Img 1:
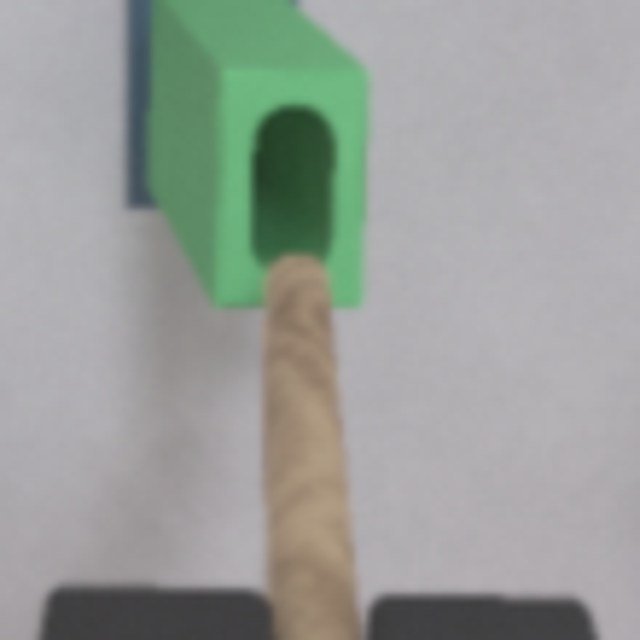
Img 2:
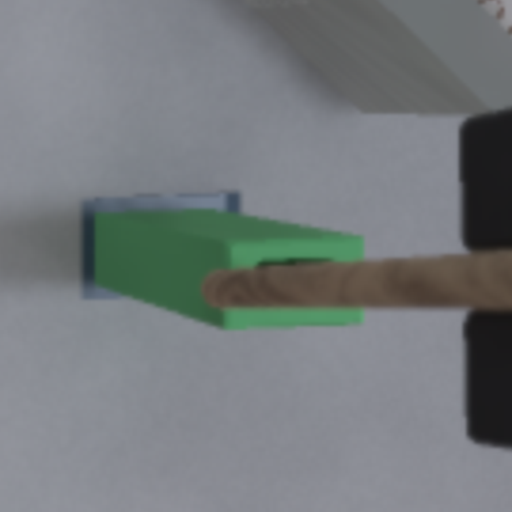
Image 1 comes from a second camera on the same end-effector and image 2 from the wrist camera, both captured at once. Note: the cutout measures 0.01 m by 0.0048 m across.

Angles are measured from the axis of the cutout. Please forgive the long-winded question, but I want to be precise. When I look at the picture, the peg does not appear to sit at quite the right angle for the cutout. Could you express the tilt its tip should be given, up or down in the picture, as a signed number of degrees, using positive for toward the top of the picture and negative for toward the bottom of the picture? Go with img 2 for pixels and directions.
+5°
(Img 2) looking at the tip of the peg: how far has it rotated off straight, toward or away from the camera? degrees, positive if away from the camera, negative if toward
+6°
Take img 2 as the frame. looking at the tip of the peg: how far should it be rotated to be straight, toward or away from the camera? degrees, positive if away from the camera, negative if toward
-6°
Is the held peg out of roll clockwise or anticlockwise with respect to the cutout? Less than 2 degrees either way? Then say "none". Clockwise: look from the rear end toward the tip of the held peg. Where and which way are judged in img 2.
none
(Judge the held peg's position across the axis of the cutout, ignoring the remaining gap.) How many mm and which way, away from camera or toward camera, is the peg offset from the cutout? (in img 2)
7 mm toward the camera.
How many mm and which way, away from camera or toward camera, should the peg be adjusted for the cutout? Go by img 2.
7 mm away from the camera.
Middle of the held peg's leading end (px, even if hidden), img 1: (295, 329)
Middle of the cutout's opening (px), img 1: (292, 191)
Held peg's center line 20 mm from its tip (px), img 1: (301, 446)
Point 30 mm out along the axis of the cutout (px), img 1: (377, 300)
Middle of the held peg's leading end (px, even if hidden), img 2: (247, 288)
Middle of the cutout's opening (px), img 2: (296, 283)
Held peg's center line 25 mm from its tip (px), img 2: (340, 285)
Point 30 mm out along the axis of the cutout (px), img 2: (444, 321)
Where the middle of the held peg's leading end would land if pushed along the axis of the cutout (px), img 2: (226, 282)
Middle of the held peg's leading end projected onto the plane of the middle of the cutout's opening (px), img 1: (282, 309)
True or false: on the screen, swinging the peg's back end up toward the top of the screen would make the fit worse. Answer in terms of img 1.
False
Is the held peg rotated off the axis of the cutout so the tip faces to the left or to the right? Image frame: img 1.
Right
